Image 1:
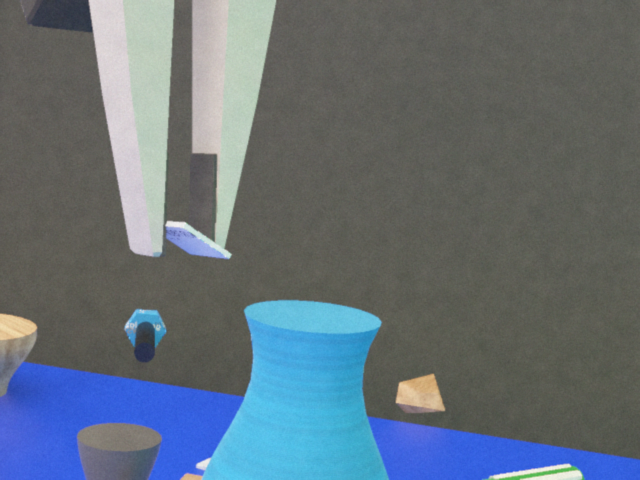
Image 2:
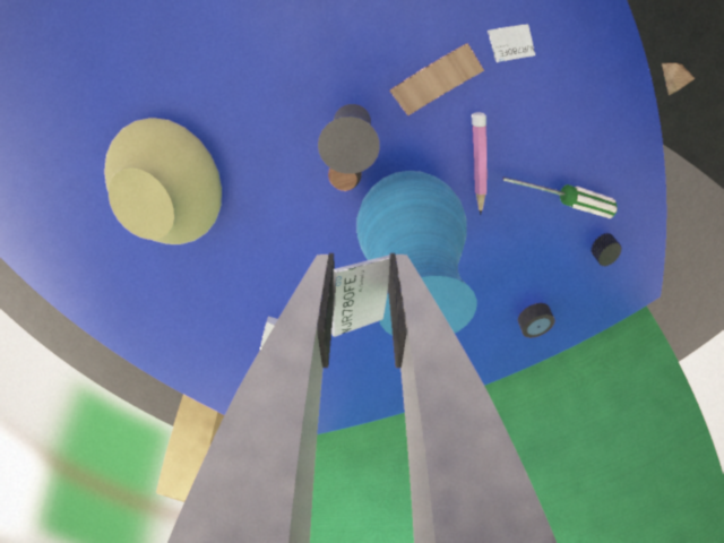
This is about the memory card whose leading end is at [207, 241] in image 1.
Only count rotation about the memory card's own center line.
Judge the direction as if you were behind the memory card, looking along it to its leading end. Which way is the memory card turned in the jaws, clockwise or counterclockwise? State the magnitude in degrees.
Counterclockwise, 31.3 degrees
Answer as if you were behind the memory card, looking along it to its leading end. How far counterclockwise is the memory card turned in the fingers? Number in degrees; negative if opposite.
31.3
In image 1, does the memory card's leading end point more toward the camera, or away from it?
Toward
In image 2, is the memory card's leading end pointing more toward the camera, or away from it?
Away
